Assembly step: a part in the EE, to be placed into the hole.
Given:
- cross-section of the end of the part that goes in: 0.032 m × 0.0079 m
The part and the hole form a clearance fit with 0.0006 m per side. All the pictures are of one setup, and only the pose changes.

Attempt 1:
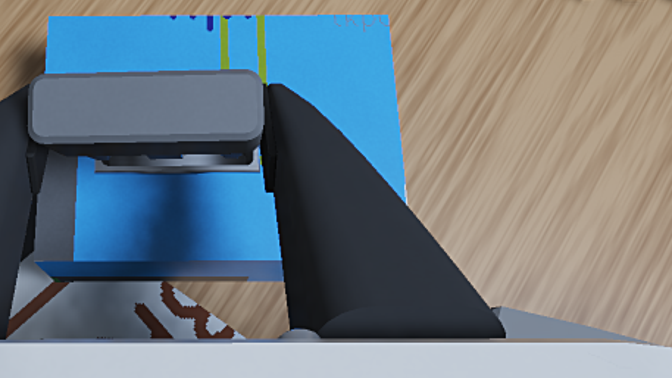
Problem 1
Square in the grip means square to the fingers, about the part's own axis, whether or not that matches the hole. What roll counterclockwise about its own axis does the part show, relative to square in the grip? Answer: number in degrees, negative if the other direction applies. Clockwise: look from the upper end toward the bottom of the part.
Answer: 0

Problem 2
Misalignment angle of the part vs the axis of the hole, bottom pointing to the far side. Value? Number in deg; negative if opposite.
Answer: +10

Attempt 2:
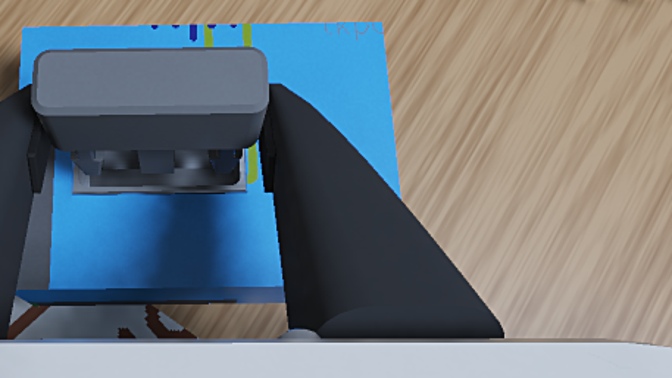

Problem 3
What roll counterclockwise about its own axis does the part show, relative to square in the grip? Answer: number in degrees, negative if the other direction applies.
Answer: +1

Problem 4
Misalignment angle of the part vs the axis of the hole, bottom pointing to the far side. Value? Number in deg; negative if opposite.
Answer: -1

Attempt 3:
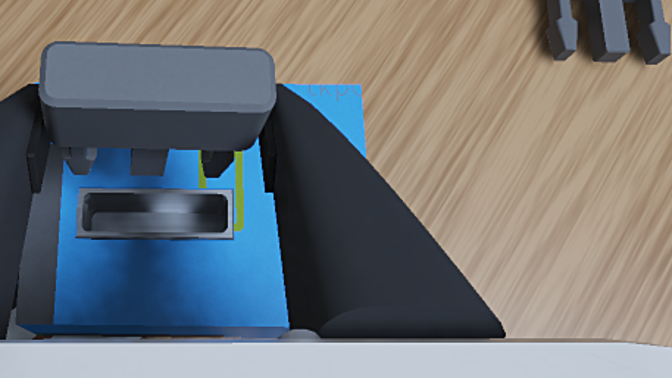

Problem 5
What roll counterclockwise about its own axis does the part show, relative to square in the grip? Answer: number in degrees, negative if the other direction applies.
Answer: 0

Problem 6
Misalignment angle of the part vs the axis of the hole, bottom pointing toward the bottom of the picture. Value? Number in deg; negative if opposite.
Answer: +2

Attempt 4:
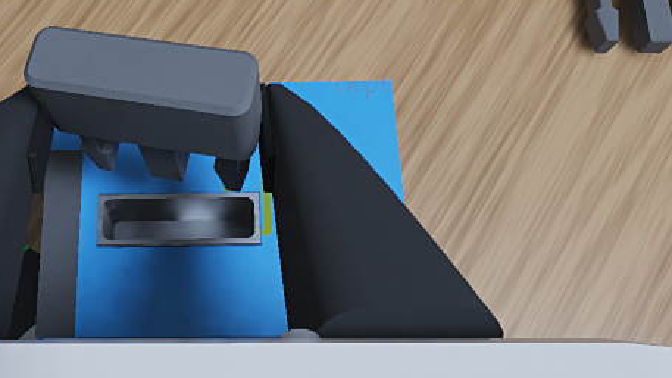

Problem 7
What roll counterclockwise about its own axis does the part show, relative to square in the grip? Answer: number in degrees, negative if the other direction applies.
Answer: -12

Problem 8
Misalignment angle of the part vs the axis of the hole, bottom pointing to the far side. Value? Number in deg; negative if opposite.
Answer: -4

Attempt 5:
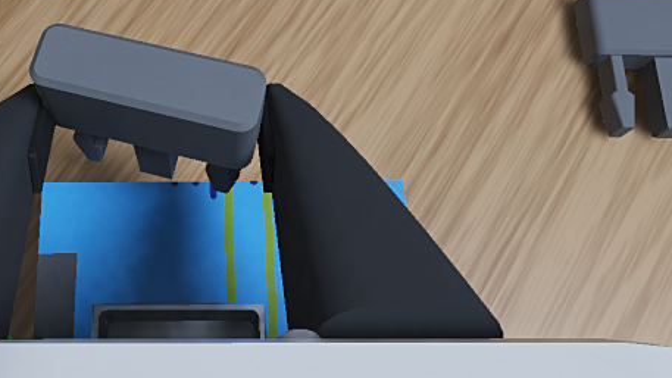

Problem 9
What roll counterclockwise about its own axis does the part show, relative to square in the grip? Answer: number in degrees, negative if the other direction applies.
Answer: -15

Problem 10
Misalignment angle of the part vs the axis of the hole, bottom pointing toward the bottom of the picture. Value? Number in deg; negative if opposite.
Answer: +1

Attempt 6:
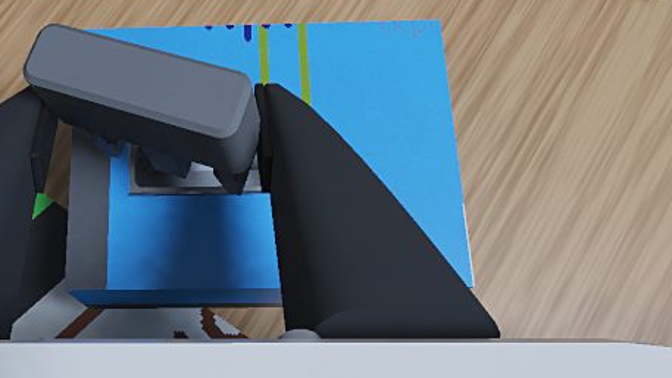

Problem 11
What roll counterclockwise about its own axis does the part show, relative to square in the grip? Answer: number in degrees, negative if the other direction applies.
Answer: -20

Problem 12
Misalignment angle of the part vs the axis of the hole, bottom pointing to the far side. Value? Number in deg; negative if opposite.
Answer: -2
